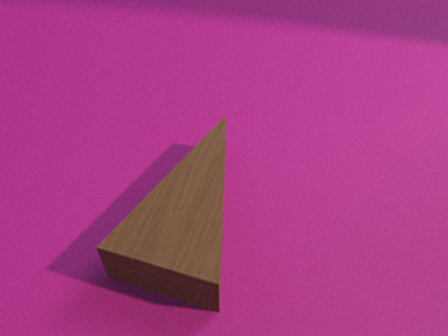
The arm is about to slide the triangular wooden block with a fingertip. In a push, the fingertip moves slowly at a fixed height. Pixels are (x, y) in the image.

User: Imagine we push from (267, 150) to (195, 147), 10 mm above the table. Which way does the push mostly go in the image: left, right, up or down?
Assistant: left

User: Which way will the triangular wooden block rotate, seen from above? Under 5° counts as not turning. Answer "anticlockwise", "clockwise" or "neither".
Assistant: anticlockwise
